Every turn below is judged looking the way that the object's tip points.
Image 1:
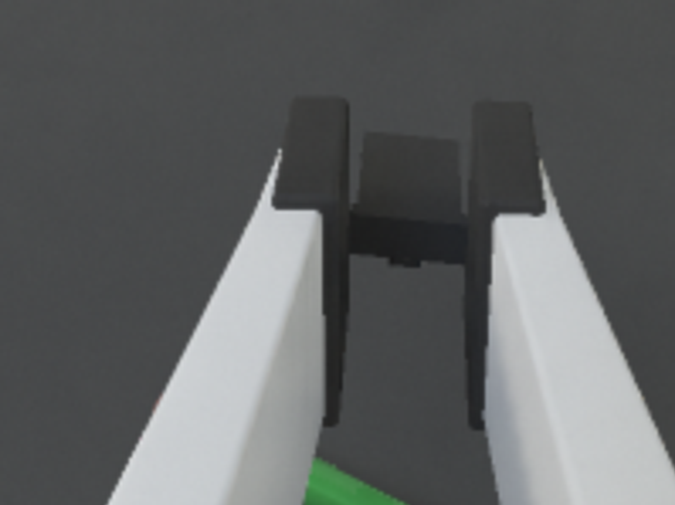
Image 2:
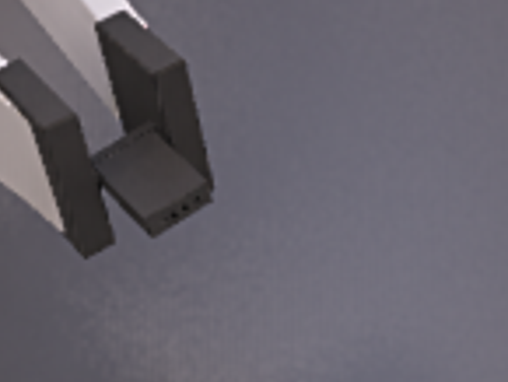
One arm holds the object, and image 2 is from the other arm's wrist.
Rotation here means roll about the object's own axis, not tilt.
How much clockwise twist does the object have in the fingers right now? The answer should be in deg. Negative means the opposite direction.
5
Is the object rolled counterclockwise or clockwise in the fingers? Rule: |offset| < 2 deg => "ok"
Clockwise
